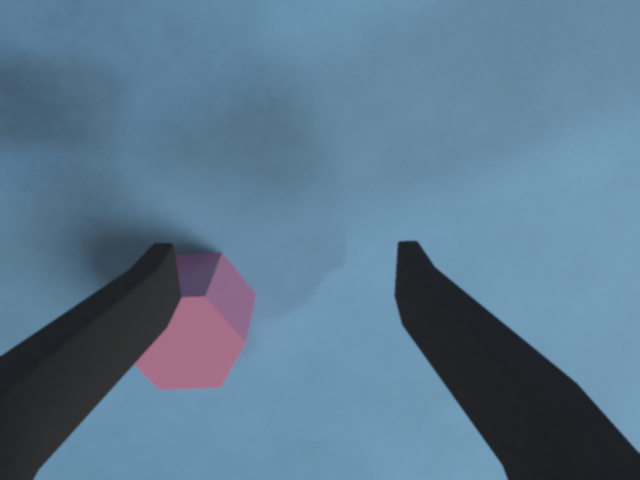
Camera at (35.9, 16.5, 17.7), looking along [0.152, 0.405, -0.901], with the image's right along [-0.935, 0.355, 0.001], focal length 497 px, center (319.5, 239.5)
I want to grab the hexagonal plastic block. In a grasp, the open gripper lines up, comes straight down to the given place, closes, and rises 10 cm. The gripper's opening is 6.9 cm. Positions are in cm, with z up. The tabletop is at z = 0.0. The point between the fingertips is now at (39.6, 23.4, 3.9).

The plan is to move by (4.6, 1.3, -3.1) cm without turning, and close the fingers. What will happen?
It's held firmly, and lifts cleanly.

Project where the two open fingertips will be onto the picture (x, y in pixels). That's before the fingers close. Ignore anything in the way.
(110, 296) and (284, 295)

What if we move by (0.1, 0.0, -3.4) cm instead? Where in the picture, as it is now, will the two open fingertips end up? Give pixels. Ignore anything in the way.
(198, 228) and (381, 226)

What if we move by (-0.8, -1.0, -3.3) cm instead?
(207, 197) and (396, 196)

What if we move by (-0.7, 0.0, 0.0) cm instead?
(197, 265) and (417, 263)

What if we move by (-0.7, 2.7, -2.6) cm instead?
(244, 290) and (424, 289)

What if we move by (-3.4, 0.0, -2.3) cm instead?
(282, 208) and (481, 206)

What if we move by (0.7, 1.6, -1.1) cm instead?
(189, 299) and (385, 298)
